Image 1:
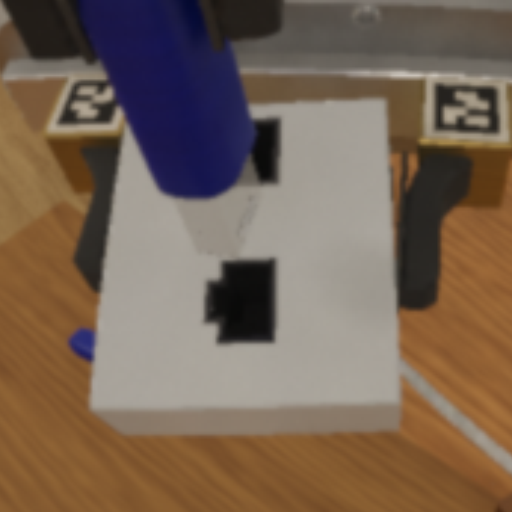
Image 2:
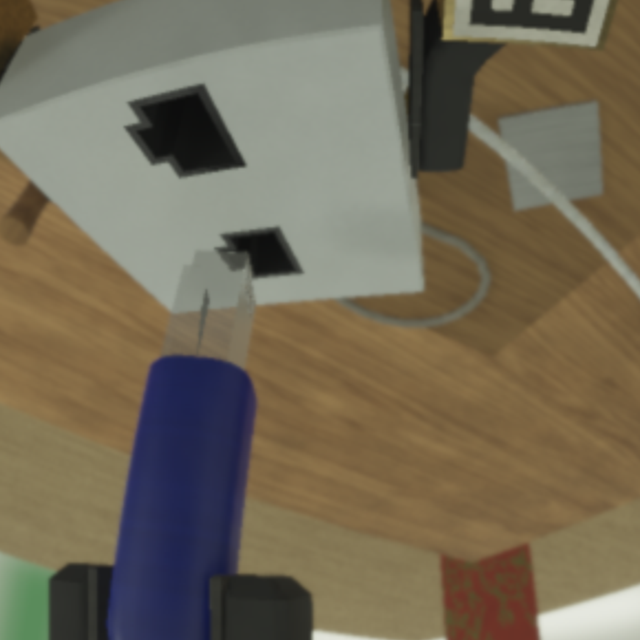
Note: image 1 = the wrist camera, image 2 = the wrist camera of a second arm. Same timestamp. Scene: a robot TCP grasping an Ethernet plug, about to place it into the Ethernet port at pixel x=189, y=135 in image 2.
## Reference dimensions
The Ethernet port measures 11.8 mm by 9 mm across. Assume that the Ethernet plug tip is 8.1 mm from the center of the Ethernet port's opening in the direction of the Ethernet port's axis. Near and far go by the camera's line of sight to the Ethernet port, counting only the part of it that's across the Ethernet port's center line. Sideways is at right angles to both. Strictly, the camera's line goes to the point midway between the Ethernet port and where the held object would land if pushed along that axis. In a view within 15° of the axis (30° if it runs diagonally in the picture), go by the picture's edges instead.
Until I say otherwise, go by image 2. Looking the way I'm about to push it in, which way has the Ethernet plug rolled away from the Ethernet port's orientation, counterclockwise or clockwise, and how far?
Clockwise, 14°.
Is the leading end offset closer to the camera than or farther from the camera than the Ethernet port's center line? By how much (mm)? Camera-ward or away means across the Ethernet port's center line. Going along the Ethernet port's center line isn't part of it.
17.1 mm farther
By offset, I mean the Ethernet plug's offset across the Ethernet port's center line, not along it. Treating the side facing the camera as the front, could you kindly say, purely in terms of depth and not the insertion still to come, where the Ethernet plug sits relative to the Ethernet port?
Behind it
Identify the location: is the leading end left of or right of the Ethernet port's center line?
right
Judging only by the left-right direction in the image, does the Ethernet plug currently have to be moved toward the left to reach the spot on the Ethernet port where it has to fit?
Yes
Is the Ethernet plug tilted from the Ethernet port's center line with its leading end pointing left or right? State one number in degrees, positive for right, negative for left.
6
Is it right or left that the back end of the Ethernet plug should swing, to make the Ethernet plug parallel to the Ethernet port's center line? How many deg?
6° right
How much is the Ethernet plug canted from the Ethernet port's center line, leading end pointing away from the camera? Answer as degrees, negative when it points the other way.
5
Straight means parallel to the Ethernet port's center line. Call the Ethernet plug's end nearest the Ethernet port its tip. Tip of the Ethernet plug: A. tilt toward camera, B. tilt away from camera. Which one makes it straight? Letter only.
A
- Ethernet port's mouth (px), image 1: (254, 151)
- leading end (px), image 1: (230, 223)
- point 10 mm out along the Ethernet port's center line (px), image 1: (244, 115)
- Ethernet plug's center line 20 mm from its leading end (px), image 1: (196, 131)
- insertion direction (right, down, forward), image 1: [0.02, 0.40, 0.92]
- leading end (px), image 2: (227, 276)
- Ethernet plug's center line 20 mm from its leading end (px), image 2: (199, 422)
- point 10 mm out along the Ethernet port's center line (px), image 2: (174, 208)
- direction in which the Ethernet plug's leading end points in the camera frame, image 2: [0.04, -0.91, 0.42]
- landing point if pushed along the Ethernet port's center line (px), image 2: (234, 224)
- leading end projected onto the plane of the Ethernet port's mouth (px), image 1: (240, 249)
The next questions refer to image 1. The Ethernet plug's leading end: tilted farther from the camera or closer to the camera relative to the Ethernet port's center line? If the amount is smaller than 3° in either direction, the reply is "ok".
closer
